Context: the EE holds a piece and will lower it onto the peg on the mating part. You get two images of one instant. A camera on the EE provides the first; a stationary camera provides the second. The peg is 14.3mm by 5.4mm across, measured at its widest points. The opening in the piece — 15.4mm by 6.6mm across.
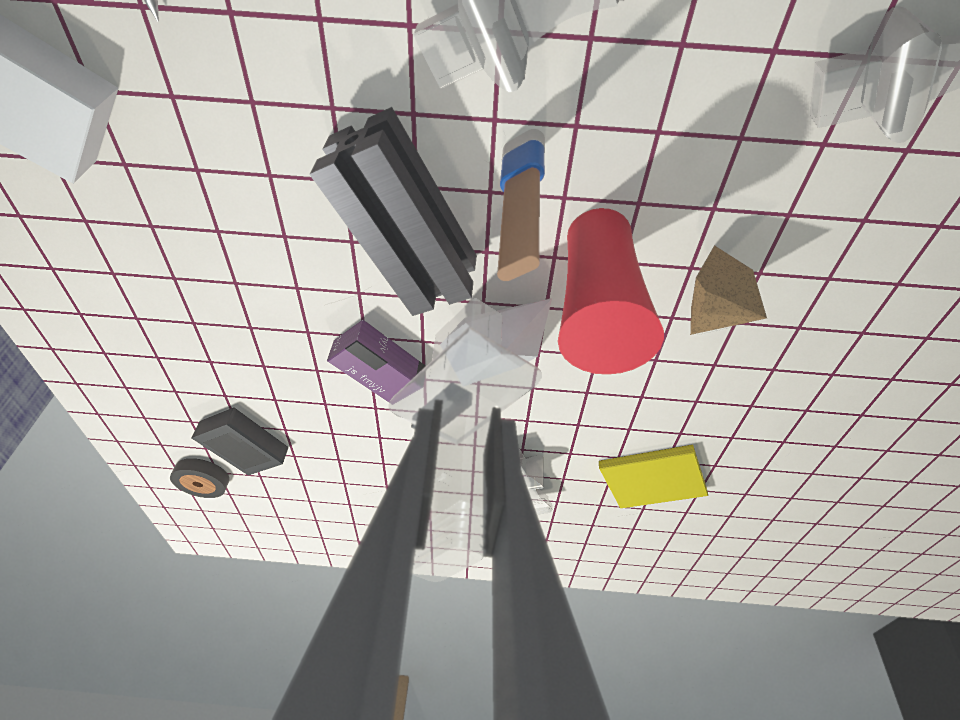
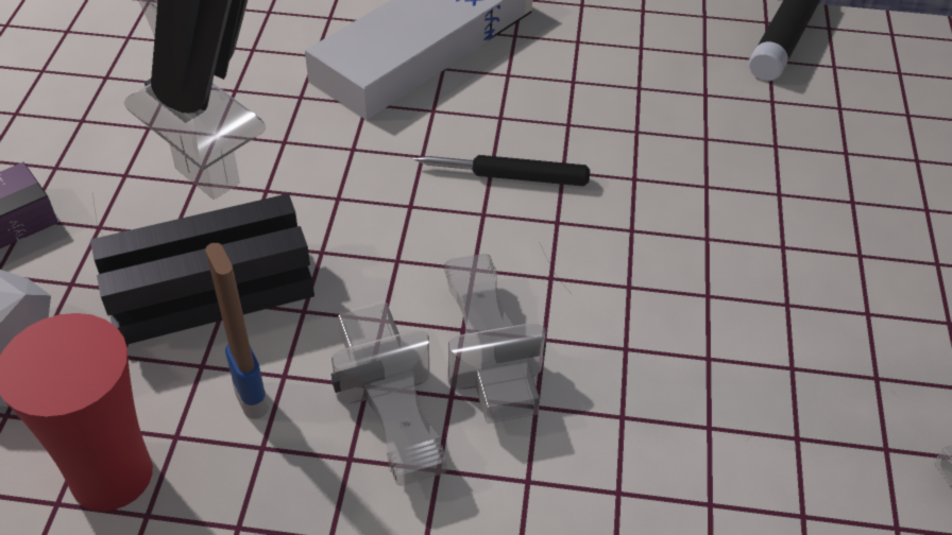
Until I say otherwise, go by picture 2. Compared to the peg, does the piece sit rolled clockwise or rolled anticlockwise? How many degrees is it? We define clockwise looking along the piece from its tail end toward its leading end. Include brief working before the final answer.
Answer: Across its leading end, its midline runs from [194, 184] to [221, 167]
Matched to the peg, that would run from [191, 181] to [224, 170]
So it's rolled about 19° anticlockwise
=> 19° anticlockwise
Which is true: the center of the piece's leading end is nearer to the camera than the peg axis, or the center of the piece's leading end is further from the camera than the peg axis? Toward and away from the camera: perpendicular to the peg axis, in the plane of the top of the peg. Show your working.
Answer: Picture 2: leading end at [207, 176], peg at [218, 258]
Picture 1: leading end at [468, 324], peg at [518, 268]
Let g be the gap along the axis, d the offset away from picture 2's camera, and s the offset to the right in picture 2
s ≈ 2.3 mm
In picture 2 it looks 25.5 mm out along the axis: 0.68 g + 0.73 d = 25.5
In picture 1 it looks -13.6 mm across the axis (right is positive): -0.92 d - 0.38 s = -13.6
Solving: g = 22.7 mm, d = 13.8 mm
=> further
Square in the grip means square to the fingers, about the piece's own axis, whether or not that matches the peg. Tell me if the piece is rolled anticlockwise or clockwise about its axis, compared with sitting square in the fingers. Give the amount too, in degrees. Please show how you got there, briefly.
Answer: Across its leading end, its midline runs from [194, 184] to [221, 167]
Square in the fingers, that would run from [201, 187] to [214, 164]
So it's rolled about 30° clockwise
=> 30° clockwise
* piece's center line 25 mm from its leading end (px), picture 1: [462, 390]
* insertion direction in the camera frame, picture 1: [0.07, -0.73, 0.68]
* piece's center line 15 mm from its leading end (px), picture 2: [200, 140]
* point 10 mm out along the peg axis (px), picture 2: [213, 236]
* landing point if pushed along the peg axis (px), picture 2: [219, 226]
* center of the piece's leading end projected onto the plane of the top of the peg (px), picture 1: [474, 275]
